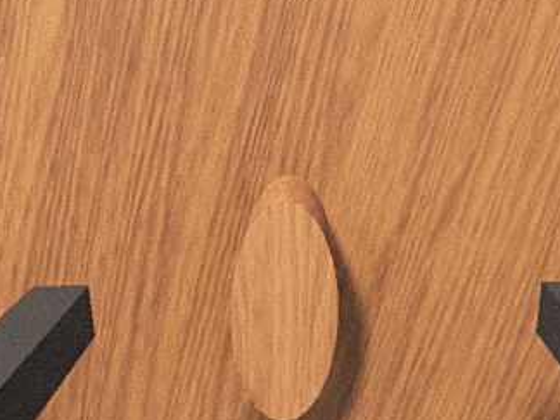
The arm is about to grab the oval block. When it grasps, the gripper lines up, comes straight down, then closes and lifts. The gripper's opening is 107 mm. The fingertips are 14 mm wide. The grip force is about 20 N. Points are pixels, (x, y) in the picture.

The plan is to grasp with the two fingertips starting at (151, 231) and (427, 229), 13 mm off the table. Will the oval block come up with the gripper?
Yes
